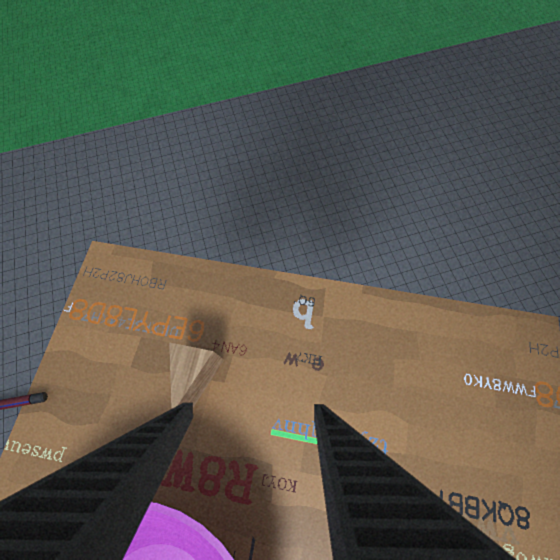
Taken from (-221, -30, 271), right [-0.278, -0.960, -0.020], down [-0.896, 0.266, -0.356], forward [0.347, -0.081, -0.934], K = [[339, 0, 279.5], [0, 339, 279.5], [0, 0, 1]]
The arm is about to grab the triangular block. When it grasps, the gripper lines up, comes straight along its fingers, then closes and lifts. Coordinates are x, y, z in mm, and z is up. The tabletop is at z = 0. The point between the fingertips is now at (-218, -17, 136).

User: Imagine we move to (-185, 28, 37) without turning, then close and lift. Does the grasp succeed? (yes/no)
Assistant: yes

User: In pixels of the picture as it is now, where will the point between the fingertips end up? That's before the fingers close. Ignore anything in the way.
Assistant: (189, 379)
